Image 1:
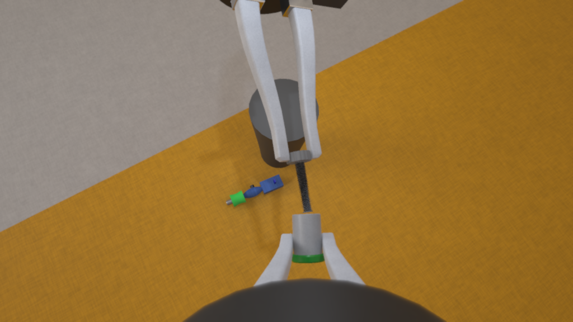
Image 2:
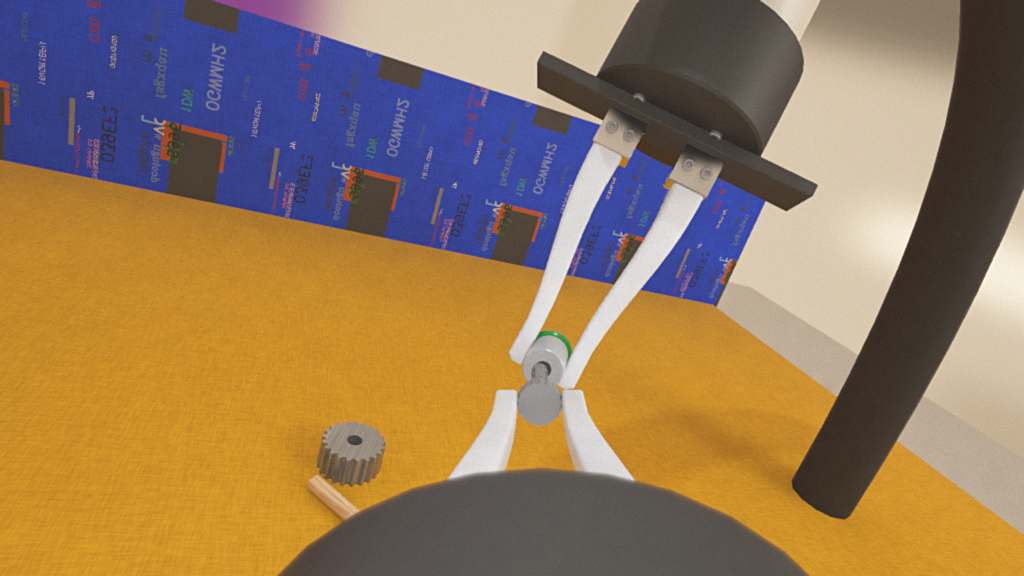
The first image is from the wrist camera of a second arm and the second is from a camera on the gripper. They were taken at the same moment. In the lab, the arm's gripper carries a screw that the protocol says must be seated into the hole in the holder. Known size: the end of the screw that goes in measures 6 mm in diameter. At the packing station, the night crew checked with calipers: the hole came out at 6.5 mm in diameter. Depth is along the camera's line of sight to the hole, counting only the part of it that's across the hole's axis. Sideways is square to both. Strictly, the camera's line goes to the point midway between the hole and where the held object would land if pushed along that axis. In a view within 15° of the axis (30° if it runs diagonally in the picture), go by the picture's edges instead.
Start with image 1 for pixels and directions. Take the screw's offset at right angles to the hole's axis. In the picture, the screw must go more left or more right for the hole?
More left

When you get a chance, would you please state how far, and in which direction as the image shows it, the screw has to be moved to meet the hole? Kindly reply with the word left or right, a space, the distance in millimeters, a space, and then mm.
left 1 mm

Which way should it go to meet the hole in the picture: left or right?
Left

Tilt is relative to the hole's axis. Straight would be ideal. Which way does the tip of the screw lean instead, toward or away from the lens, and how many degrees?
Away from the lens, 2.7°

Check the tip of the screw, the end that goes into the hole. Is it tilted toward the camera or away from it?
Away from it

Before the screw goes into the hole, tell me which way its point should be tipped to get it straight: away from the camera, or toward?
Toward

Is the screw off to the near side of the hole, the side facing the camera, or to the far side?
far

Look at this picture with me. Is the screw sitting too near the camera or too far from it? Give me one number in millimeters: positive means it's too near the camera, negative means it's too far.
-1 mm

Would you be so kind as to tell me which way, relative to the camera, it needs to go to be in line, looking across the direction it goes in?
Toward the camera

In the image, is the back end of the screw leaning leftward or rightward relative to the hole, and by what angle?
Leftward, 7.0°
